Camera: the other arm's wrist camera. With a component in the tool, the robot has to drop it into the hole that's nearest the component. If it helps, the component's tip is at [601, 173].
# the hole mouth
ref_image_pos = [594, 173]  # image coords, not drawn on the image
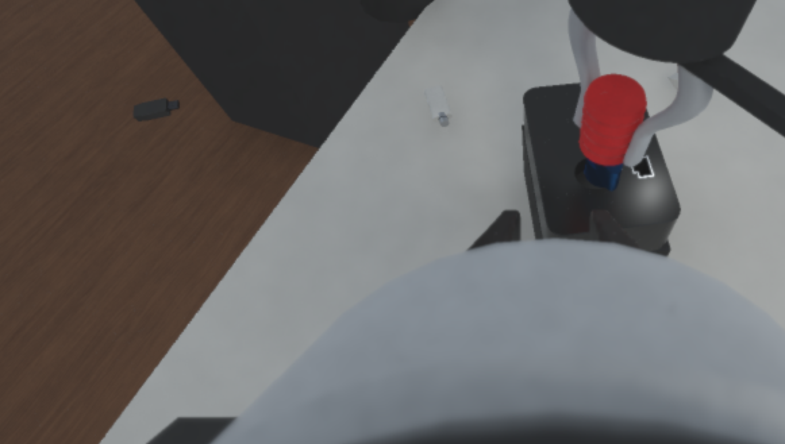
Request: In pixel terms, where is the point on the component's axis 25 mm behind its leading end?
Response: [607, 141]

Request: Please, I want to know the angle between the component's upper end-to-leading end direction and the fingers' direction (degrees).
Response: 11°

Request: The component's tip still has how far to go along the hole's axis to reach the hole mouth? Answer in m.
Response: 0.0043 m

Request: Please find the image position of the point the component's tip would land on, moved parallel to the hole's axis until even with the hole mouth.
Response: [600, 178]

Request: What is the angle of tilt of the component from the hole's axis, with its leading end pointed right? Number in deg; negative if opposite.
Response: 0

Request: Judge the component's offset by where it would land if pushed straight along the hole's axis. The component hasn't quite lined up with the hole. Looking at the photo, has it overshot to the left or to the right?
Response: It has overshot to the right.

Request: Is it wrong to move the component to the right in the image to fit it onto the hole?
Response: Yes

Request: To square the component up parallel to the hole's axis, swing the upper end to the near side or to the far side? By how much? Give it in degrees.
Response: 0°

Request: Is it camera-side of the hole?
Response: Yes.
